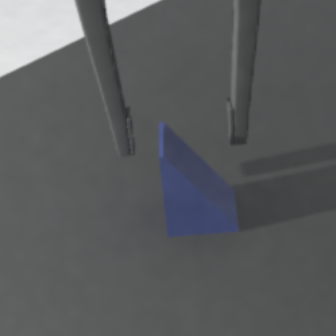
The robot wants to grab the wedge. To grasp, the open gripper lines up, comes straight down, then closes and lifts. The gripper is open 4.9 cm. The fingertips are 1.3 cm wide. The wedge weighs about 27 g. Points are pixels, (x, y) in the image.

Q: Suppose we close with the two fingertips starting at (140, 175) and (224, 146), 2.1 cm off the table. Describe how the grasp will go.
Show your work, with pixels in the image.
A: Way in: clear.
The fingers overlap it by 2.6 cm from their tips.
They meet a corner or a slope.
That's too steep for friction to hold.
Answer: It slips out as the fingers close.
